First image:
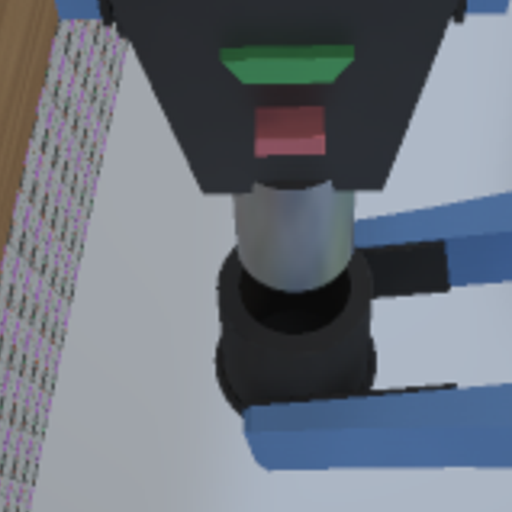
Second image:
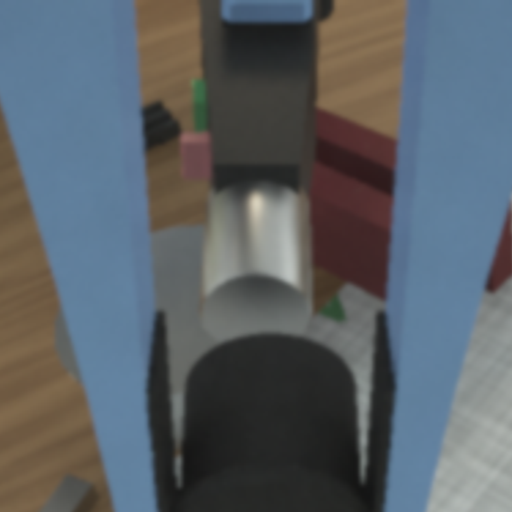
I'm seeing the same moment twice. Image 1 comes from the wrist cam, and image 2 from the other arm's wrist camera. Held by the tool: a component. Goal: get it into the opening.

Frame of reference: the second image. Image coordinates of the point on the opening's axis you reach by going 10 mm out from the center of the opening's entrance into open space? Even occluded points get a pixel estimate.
(270, 339)

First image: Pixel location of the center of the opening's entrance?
(294, 285)

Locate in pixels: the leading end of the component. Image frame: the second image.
(255, 314)

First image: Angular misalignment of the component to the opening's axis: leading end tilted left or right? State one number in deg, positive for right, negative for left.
+1

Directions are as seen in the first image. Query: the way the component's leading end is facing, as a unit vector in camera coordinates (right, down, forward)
[0.02, 0.60, 0.80]

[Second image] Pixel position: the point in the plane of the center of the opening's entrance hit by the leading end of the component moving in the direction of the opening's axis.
(254, 390)

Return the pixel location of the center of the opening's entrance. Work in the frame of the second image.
(270, 391)

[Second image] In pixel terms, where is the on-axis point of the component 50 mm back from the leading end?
(259, 119)

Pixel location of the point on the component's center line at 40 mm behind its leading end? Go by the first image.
(288, 55)

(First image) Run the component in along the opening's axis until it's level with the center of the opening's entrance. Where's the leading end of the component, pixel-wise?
(296, 298)

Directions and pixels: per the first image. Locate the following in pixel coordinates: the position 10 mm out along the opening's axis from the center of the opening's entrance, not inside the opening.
(294, 249)

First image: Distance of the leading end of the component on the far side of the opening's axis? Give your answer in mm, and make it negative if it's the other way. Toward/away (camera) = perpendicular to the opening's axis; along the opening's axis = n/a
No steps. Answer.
-2.1

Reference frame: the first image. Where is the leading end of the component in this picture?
(295, 243)

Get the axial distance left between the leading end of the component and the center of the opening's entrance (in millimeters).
14.8 mm

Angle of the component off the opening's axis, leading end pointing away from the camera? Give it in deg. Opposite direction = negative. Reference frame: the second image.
-1
